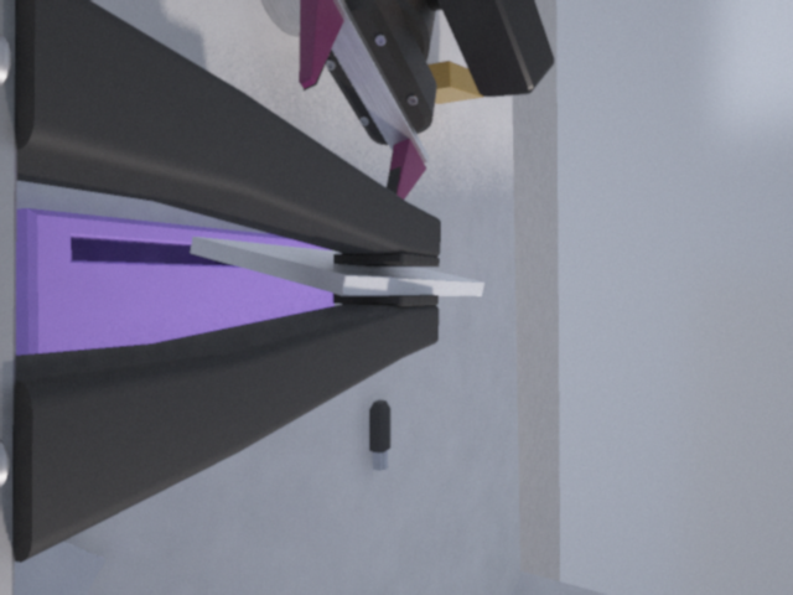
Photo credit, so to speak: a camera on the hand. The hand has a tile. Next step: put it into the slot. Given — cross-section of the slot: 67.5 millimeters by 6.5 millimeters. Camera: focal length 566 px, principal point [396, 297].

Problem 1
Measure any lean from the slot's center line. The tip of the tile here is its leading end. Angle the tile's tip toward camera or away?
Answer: toward

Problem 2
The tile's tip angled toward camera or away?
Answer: away

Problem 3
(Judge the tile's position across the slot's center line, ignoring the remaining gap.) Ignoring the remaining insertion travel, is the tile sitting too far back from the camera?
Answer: Yes.

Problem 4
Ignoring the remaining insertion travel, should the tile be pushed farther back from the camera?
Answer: No.

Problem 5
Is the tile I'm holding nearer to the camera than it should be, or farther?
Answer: It's farther than it should be.

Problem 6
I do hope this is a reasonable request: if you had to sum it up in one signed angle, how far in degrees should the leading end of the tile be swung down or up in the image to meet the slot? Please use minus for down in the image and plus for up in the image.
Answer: -10°
